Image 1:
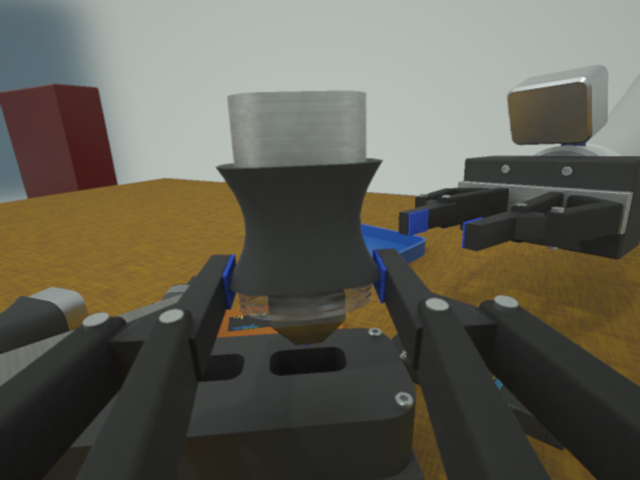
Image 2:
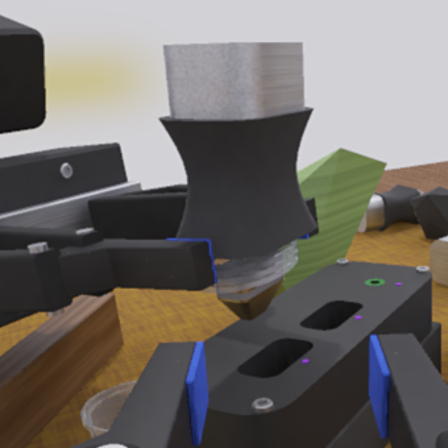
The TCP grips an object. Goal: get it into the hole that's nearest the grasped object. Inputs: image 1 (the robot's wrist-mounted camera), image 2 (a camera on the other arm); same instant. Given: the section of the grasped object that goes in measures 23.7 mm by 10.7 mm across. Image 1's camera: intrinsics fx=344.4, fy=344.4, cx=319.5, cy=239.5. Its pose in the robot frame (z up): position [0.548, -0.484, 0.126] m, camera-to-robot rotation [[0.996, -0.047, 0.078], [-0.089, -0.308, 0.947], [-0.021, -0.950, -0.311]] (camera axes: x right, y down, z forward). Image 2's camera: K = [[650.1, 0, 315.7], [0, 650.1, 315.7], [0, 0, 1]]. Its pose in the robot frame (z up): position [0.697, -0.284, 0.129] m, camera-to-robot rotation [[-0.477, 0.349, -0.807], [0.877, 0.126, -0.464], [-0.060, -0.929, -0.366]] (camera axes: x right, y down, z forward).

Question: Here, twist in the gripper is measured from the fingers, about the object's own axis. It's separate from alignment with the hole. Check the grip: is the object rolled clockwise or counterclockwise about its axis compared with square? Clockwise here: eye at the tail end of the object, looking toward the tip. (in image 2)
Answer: counterclockwise
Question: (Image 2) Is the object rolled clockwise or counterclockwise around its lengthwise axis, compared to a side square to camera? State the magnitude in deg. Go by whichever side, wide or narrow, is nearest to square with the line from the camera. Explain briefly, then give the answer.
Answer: Across its tip, its midline runs from (246, 313) to (259, 315)
Square to the camera, that would run from (245, 314) to (260, 313)
So it's rolled about 33° clockwise
So: 33 degrees clockwise
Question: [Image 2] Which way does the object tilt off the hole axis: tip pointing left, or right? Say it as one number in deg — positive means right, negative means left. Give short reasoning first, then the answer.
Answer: Tip at (253, 314)
50 mm back along its center line: (241, 138)
If it were straight, that would be at (235, 138)
The difference has a component of 6.8 px right
At about 3.81 px/mm, that's 6.8 / 3.81 = 1.8 mm
Its tail end leans asin(1.8 / 50) = 2° that way, so its tip points left
So: -2
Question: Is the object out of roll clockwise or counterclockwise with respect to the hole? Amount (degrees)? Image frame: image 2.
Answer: 2 degrees counterclockwise
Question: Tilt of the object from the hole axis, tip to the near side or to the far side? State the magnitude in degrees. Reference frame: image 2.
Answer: 1 degree to the far side
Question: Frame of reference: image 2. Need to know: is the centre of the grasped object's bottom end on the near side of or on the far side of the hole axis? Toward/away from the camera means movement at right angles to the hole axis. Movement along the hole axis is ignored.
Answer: far side
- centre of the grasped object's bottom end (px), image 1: (308, 340)
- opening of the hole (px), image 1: (307, 360)
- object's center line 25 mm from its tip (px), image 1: (305, 268)
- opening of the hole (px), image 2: (276, 356)
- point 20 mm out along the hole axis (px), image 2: (270, 292)
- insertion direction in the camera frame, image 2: [0.06, 0.93, 0.37]
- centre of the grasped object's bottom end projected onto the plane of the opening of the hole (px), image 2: (257, 353)
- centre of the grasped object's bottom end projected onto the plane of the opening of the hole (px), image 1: (309, 373)
